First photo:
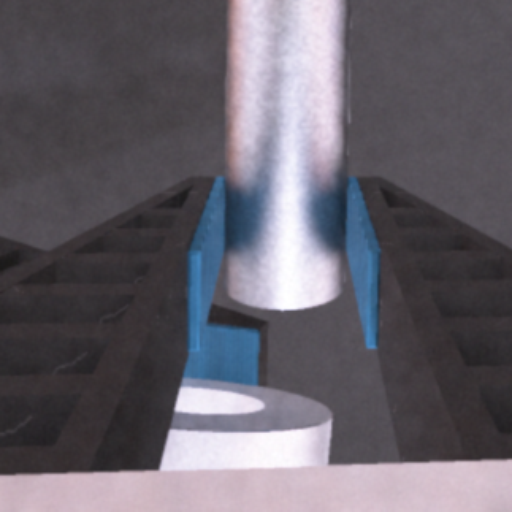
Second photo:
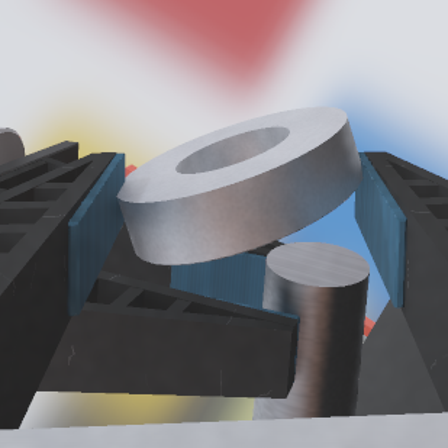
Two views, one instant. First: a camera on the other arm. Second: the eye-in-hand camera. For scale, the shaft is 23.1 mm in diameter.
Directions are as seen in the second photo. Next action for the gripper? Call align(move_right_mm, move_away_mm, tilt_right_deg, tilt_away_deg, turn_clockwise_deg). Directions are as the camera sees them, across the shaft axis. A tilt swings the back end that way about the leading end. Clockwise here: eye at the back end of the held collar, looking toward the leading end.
align(15.4, 11.6, 22, 1, 0)
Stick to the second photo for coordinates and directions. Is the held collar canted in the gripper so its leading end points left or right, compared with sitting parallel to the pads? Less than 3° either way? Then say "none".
Right
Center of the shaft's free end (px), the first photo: (284, 283)
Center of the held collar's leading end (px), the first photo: (196, 399)
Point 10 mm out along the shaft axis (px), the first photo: (283, 333)
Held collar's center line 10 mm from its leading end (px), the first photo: (187, 462)
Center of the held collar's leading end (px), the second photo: (250, 204)
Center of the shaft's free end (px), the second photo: (318, 262)
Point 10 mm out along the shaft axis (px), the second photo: (322, 219)
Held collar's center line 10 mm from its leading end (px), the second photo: (236, 158)
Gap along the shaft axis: 16 mm
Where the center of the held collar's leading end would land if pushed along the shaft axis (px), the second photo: (244, 280)
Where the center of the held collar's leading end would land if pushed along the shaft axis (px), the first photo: (197, 311)
